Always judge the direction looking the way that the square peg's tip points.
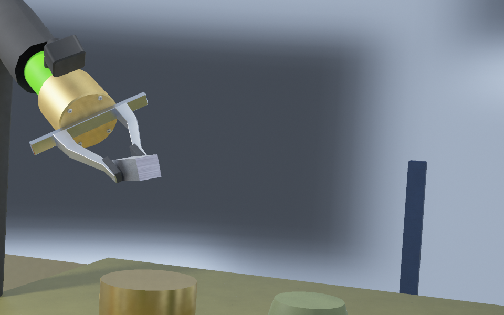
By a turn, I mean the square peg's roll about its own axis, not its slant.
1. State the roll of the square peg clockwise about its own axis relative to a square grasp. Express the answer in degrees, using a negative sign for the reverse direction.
-15
